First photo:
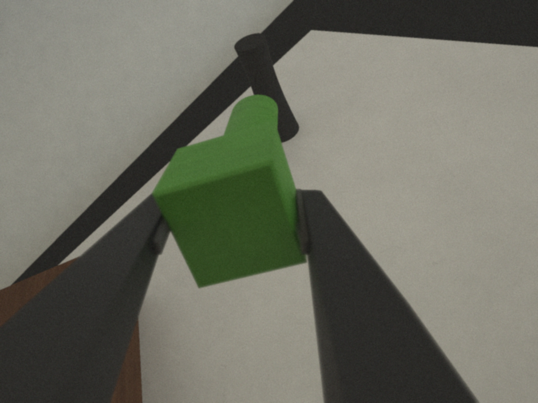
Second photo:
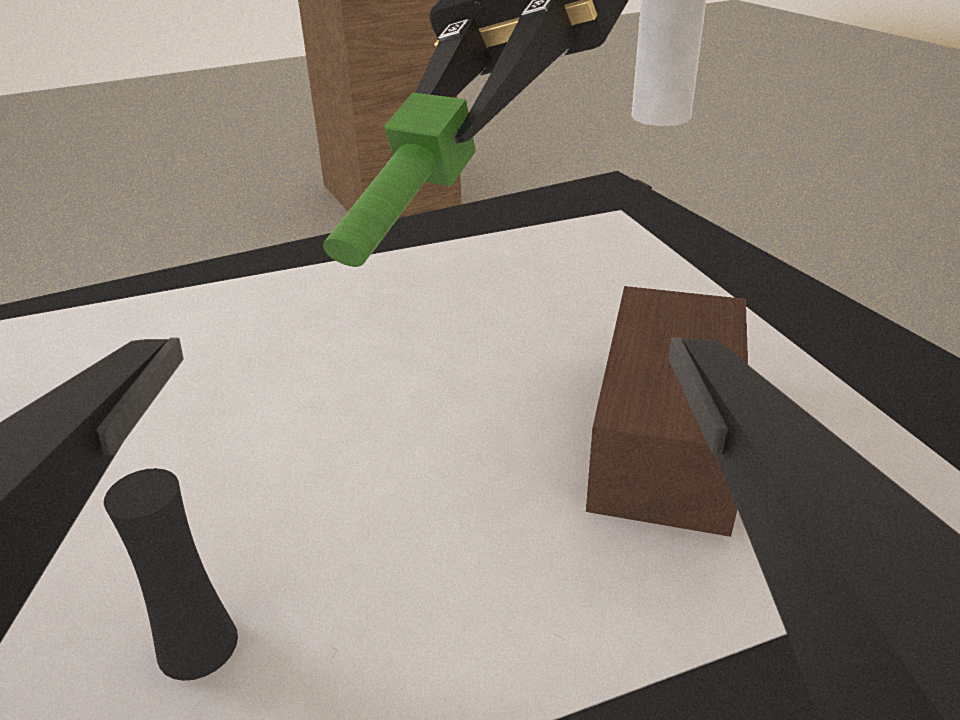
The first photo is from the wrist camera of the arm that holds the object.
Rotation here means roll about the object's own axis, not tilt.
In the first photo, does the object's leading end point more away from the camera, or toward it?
Away
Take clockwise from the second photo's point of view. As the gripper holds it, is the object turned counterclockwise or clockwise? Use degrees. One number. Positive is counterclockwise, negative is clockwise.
-17.5
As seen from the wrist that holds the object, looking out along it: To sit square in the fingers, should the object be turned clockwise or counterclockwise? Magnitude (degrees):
Clockwise, 17.5 deg
